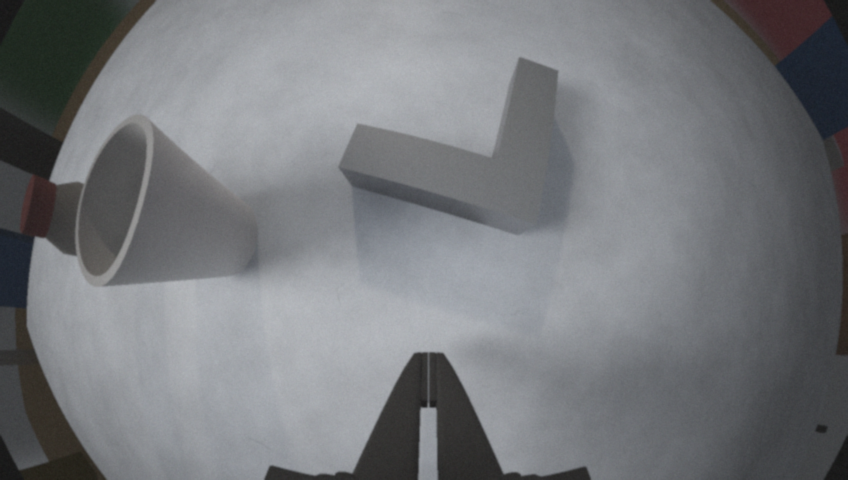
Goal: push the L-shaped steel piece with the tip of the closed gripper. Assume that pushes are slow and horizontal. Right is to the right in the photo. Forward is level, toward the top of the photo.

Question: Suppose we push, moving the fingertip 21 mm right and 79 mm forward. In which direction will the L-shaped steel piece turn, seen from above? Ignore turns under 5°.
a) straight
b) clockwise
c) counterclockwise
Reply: a

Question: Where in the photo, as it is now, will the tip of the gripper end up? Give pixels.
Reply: (475, 166)

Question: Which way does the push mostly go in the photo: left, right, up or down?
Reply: up

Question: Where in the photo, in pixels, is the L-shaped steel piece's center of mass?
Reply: (481, 151)
